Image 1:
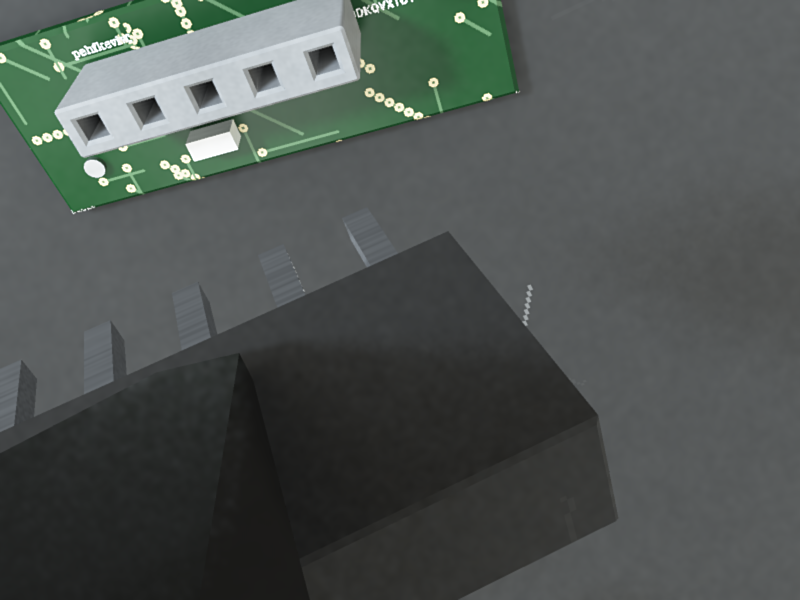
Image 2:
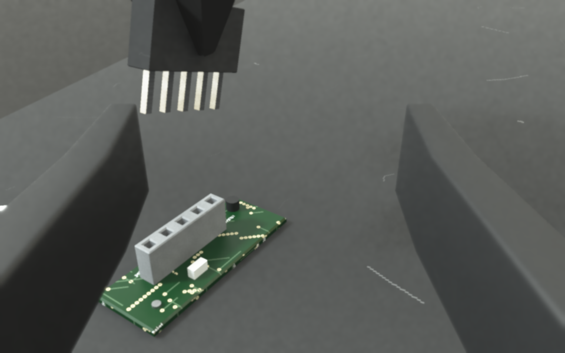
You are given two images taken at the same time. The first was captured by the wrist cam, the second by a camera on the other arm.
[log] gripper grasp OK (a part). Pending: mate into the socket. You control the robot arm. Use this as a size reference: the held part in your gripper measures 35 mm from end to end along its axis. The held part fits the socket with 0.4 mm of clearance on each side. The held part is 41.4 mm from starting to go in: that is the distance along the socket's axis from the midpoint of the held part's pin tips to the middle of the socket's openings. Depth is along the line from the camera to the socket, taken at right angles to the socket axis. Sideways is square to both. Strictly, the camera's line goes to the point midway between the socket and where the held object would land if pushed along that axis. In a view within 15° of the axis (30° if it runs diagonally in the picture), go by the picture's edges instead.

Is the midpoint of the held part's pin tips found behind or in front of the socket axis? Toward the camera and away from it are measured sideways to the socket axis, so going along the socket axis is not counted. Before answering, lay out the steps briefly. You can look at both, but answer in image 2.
Image 2: leading end at [182, 110], socket at [182, 220]
Image 1: leading end at [191, 297], socket at [205, 96]
Let g be the gap along the axis, d the offset away from image 2's camera, and s the offset to the right in image 2
s ≈ 4.2 mm
In image 2 it looks 35.7 mm out along the axis: 0.81 g + 0.58 d - 0.01 s = 35.7
In image 1 it looks 16.5 mm out along the axis: 0.47 g - 0.88 d + 0.03 s = 16.5
Solving: g = 41.6 mm, d = 3.6 mm
Final answer: behind
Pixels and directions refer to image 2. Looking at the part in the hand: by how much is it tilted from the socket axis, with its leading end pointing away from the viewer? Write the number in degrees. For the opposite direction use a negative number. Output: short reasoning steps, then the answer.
If it were straight, the part would be seen about 66° from end-on
It's seen about 80° from end-on
Its tail end leans 80 - 66 = 14° away from the viewer, so its leading end points toward the viewer
Final answer: -14
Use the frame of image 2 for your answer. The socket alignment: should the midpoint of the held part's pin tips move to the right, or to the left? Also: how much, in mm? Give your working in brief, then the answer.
Leading end at [182, 110], socket at [182, 220]
Gap along the axis ≈ 41.4 mm
Pushed straight in, it lands at [193, 213]
Its miss has a component of 11.8 px to the right
Scale that way ≈ 2.79 px/mm
Offset = 11.8 / 2.79 = 4.2 mm
Final answer: left, 4.2 mm
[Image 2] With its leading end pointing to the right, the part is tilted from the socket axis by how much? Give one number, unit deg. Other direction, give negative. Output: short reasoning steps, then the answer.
Leading end at [182, 110]
20 mm back along its center line: [188, 48]
If it were straight, that would be at [176, 51]
The difference has a component of 13.0 px to the right
At about 3.23 px/mm, that's 13.0 / 3.23 = 4.0 mm
Its tail end leans asin(4.0 / 20) = 12° that way, so its leading end points to the left
Final answer: -12
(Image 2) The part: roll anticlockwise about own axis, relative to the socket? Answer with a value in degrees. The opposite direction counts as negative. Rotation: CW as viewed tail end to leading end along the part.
0
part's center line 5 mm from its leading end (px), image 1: [197, 329]
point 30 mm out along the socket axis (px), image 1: [157, 233]
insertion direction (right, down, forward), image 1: [-0.03, -0.64, 0.77]
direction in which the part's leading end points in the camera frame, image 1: [-0.31, -0.51, 0.80]
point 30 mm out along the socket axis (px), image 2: [173, 147]
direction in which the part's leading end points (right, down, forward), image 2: [-0.15, 0.95, 0.26]
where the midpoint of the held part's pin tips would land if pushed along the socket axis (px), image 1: [246, 87]
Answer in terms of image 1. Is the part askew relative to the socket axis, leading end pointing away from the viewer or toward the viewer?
away
